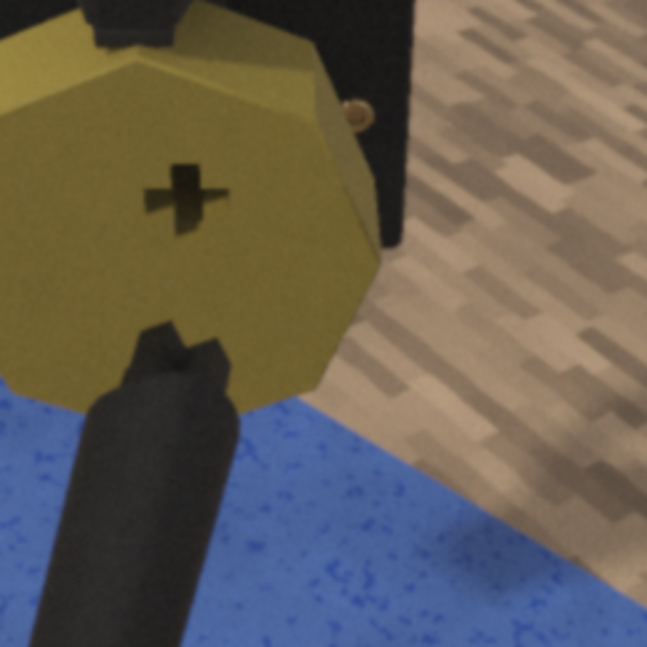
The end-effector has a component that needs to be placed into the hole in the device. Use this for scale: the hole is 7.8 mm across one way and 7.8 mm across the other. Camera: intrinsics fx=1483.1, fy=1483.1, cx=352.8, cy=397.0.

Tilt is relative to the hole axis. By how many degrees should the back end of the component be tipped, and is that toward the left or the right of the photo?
6°, toward the right.

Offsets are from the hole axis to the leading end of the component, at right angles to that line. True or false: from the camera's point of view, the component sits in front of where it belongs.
True

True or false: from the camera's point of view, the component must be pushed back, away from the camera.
True

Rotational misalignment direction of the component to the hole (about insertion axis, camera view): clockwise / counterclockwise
counterclockwise

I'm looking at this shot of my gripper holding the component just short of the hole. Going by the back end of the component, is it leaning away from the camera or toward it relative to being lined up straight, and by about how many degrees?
Toward the camera, 4°
